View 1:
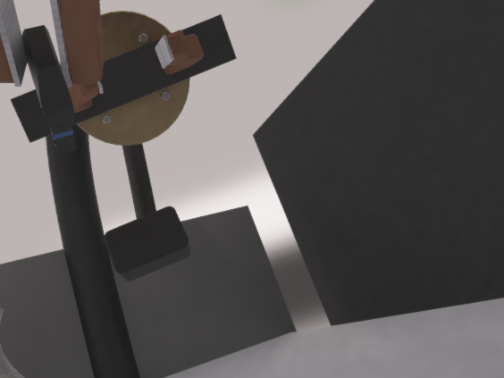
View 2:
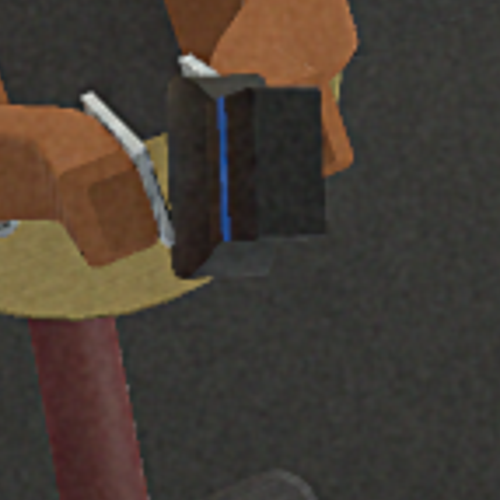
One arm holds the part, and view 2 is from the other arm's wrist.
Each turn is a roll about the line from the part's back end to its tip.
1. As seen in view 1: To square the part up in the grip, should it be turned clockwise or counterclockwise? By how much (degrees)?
Clockwise, 20°
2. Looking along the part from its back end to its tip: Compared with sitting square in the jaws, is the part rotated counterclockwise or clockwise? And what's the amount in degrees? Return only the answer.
Counterclockwise, 20°
